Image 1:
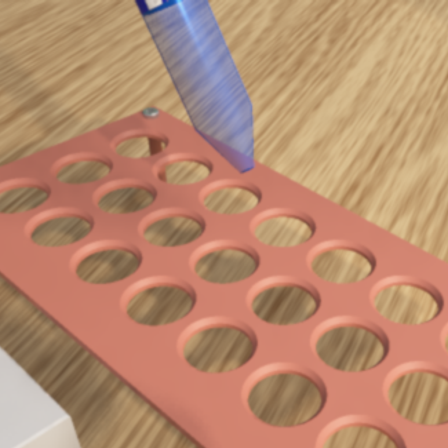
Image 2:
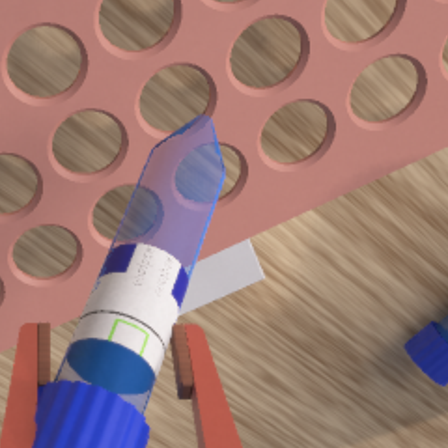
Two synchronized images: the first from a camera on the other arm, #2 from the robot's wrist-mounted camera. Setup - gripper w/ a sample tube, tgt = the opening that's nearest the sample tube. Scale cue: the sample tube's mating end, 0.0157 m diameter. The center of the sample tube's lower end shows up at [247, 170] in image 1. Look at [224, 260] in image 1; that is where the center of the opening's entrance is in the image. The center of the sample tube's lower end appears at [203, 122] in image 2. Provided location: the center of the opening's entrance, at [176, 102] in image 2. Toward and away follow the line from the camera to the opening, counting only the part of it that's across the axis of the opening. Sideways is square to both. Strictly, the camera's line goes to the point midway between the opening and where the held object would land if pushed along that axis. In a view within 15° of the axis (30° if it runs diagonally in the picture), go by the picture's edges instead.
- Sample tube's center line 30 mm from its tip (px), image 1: [195, 55]
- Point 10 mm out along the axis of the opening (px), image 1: [222, 231]
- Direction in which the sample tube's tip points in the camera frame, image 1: [0.38, 0.84, 0.38]
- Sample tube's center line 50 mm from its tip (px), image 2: [134, 304]
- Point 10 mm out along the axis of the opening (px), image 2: [185, 121]
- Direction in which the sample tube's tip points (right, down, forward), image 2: [0.34, -0.76, 0.56]
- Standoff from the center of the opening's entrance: 27.1 mm
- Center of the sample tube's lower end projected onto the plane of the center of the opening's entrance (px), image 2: [174, 70]
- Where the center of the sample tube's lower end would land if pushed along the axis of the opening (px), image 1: [250, 253]

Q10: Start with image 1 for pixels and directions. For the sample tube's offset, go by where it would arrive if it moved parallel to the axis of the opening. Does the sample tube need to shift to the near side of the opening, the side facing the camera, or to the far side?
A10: near

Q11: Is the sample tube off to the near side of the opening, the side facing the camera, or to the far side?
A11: far

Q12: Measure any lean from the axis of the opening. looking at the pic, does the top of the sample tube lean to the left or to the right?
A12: left

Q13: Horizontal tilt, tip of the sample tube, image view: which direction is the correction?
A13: Left

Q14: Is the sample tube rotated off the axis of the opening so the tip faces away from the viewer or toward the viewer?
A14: Toward

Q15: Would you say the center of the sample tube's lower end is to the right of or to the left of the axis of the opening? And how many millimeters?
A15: Right, 7.5 mm

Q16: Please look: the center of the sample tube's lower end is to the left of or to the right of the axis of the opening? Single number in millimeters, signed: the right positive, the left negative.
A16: 7.5

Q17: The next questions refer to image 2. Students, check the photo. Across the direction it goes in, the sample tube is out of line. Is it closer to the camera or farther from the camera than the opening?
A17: Closer

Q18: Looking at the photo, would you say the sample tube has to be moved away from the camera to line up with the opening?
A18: Yes
